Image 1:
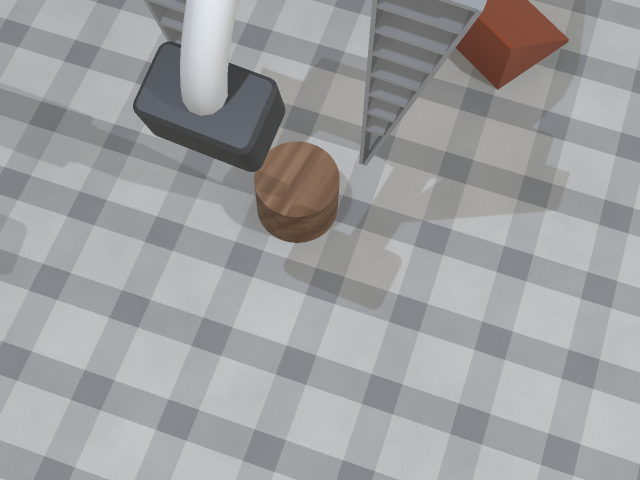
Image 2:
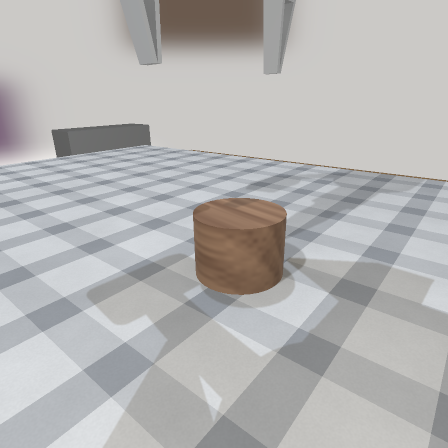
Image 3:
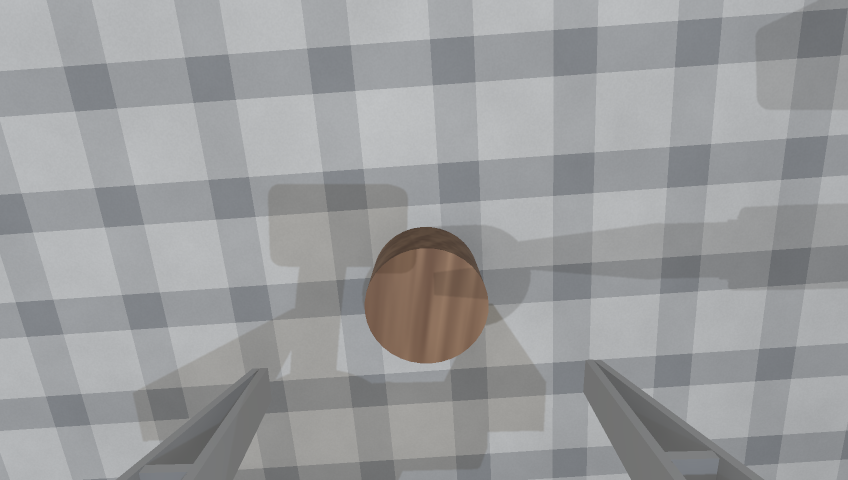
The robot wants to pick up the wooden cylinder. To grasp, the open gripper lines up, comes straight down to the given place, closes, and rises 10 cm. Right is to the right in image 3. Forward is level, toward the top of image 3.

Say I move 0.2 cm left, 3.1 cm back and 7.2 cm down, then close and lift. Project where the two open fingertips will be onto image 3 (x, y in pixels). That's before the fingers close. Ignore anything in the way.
(329, 352) and (506, 347)

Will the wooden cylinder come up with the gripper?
No

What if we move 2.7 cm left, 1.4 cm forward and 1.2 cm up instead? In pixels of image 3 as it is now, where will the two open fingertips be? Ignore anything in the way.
(96, 352) and (467, 342)

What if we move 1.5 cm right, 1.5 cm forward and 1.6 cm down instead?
(347, 291) and (628, 284)

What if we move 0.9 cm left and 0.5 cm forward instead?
(224, 363) and (543, 354)

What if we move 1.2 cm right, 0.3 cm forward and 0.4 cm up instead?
(320, 381) and (648, 373)

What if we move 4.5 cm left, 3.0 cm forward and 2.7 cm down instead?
(117, 222) and (384, 215)

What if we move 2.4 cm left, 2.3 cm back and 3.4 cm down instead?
(231, 389) and (457, 383)

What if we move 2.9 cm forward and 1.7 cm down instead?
(281, 233) and (570, 226)
